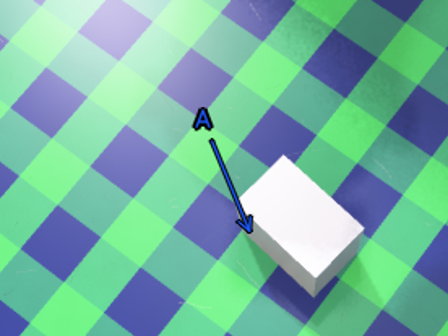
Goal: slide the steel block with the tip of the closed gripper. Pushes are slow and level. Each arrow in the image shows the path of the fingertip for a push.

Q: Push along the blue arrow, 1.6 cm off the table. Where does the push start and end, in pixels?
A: From (211, 140) to (249, 230)

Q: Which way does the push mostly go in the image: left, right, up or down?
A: down

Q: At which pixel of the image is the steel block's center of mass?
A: (299, 229)

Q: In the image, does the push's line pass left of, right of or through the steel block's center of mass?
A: Left of it

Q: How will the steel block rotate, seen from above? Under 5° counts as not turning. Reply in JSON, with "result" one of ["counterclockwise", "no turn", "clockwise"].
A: {"result": "counterclockwise"}
